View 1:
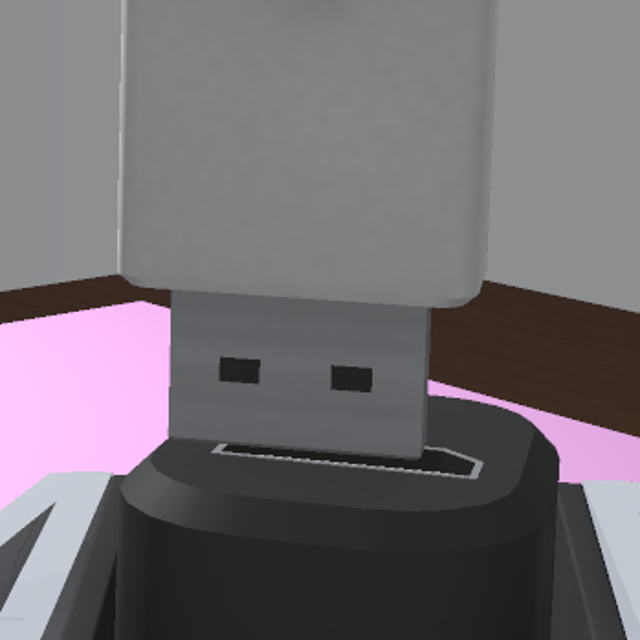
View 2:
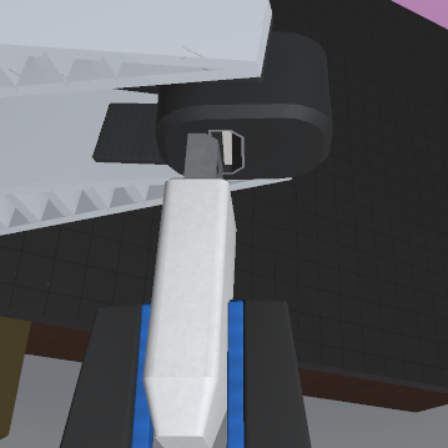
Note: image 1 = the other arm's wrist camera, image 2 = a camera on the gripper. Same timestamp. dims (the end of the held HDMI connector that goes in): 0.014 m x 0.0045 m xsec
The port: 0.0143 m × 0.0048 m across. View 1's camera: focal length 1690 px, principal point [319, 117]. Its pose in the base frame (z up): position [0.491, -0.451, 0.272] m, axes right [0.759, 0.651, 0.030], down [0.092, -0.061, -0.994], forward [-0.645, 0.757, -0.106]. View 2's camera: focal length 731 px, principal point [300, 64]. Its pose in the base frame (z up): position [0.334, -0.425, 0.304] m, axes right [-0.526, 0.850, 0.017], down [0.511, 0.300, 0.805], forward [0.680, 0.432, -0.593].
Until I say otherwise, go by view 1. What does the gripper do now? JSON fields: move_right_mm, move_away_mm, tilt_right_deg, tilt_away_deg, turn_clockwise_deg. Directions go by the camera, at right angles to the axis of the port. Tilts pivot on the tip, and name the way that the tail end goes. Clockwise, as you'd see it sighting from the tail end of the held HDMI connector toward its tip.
{"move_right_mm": 2.9, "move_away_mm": 2.8, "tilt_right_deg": 1, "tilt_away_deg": 3, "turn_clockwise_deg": 2}
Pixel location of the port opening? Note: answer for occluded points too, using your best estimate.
[351, 453]
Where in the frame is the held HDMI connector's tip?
[299, 438]
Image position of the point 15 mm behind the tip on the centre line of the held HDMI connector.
[308, 173]
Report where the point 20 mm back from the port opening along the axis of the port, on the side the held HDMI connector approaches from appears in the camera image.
[366, 106]
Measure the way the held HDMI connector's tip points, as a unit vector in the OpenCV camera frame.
[-0.03, 0.99, 0.12]
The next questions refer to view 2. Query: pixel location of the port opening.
[227, 152]
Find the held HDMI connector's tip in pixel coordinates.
[206, 154]
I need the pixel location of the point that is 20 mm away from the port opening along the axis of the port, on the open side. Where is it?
[226, 268]
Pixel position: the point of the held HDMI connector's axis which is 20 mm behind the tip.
[197, 273]
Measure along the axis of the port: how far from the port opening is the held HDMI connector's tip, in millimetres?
1.4 mm
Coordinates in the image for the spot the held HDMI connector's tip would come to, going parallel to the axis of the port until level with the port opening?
[207, 146]
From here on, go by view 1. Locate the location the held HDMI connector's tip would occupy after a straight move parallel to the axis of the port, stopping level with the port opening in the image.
[298, 464]
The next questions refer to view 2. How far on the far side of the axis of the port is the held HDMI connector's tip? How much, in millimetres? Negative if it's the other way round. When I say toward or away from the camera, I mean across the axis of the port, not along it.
-2.2
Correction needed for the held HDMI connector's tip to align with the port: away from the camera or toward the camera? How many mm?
2.2 mm away
